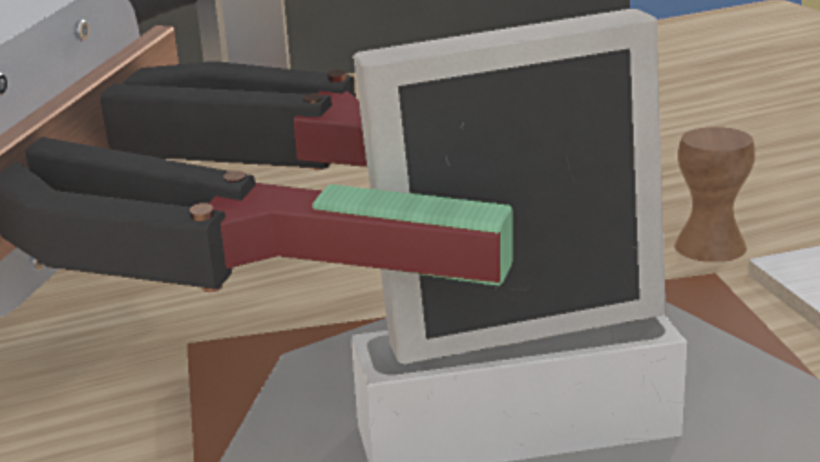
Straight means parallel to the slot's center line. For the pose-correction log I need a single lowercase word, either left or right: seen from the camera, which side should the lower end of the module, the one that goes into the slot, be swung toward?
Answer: left
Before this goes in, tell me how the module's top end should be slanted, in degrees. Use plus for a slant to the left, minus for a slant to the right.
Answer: -4°
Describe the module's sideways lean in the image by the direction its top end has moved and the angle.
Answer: Left, 4°
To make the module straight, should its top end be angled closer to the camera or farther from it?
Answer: It should be angled closer to the camera.
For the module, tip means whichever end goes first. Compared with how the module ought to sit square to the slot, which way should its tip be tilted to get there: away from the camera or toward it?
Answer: Away from the camera
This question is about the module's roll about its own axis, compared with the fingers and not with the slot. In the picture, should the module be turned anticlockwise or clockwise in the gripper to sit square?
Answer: clockwise
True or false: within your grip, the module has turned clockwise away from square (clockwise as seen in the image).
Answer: False
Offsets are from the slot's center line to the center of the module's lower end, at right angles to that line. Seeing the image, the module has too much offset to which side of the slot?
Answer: The right
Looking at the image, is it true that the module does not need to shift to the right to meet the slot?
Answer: Yes
